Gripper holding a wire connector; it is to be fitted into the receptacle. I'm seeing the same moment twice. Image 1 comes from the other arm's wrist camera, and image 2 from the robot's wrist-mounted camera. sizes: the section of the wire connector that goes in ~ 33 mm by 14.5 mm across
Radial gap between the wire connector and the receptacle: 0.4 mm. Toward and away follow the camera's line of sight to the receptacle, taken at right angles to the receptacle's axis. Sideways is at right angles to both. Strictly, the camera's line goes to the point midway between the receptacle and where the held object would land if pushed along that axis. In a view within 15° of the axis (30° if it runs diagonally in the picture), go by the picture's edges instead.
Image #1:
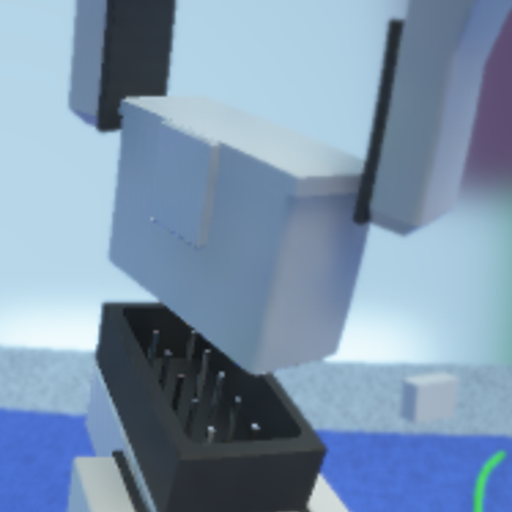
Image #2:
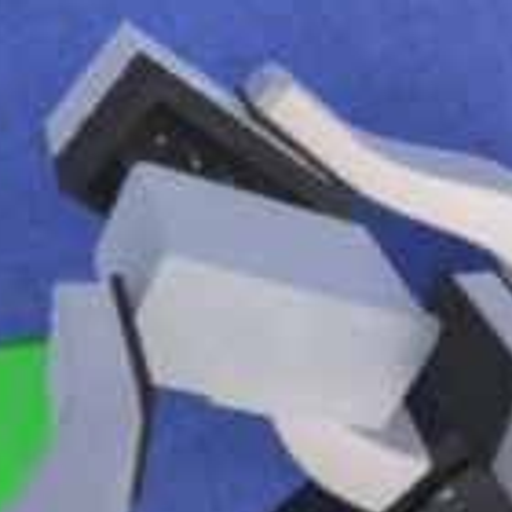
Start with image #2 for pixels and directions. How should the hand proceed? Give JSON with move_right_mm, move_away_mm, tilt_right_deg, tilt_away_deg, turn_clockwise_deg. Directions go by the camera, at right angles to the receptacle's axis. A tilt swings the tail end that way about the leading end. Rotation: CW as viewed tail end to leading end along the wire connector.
{"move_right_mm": 0.2, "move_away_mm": -0.1, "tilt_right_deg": 0, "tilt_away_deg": 0, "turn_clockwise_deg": 16}
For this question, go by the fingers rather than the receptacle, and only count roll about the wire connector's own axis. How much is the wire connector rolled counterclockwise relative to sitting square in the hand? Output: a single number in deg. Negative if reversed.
-17
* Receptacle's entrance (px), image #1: (203, 365)
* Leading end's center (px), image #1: (215, 303)
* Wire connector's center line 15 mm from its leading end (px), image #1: (234, 190)
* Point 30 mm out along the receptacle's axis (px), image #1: (244, 144)
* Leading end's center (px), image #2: (234, 244)
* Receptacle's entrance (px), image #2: (218, 208)
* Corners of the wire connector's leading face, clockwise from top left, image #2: (135, 158), (369, 227), (319, 319), (90, 260)
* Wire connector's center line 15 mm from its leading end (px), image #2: (265, 311)
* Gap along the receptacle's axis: 9 mm
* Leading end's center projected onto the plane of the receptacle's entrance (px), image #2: (217, 209)
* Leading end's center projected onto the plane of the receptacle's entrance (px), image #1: (202, 365)
